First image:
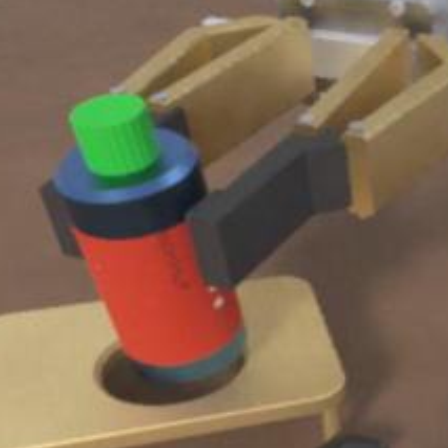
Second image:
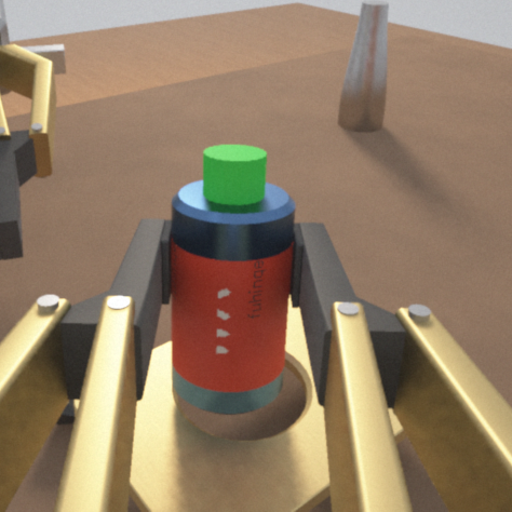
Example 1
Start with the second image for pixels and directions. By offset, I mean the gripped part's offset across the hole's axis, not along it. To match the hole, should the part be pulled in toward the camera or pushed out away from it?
Pushed out
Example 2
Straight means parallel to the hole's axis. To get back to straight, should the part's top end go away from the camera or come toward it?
Toward
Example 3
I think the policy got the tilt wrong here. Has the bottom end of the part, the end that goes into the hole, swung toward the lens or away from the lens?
toward
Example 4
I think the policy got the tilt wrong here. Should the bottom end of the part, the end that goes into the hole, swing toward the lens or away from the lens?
away
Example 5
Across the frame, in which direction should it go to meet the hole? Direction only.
right
